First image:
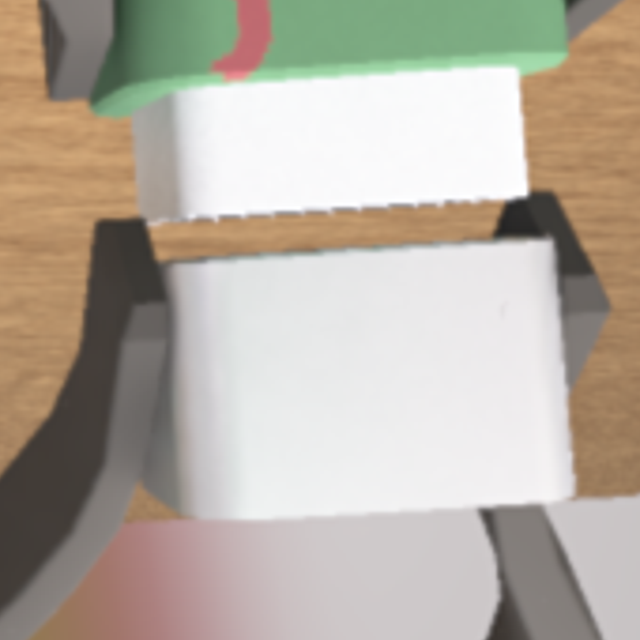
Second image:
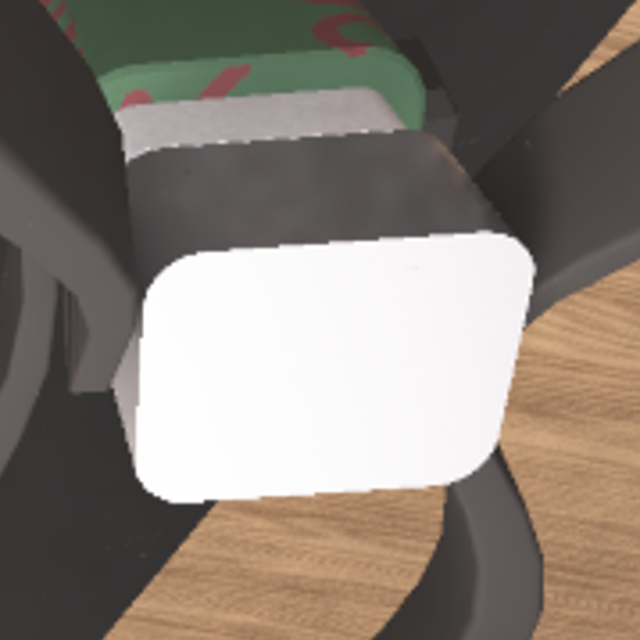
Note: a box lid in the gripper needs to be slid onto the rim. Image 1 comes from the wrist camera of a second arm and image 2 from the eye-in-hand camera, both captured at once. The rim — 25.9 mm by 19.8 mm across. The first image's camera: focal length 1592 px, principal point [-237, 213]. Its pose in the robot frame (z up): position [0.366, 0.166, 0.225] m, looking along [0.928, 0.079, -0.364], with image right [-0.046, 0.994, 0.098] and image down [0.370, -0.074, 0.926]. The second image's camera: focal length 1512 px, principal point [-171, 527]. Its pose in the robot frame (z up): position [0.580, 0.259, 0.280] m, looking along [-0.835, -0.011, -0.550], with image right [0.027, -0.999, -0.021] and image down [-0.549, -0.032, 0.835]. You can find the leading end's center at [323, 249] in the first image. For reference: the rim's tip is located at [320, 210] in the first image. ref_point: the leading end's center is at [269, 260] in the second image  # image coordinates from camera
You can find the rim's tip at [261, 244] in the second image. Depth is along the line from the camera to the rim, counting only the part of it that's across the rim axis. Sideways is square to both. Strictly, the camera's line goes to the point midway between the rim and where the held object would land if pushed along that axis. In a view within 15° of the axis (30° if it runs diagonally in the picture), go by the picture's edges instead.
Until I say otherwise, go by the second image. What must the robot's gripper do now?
It's lined up and straight, so push it straight on.
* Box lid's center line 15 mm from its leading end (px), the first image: [338, 438]
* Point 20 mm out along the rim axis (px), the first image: [340, 462]
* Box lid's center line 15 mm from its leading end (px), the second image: [312, 348]
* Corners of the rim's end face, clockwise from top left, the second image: [119, 150], [425, 127], [392, 330], [112, 350]
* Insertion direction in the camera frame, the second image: [0.00, -0.61, 0.79]
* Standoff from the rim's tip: 3 mm
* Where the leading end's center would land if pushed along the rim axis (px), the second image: [261, 244]
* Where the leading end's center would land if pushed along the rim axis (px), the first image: [320, 210]
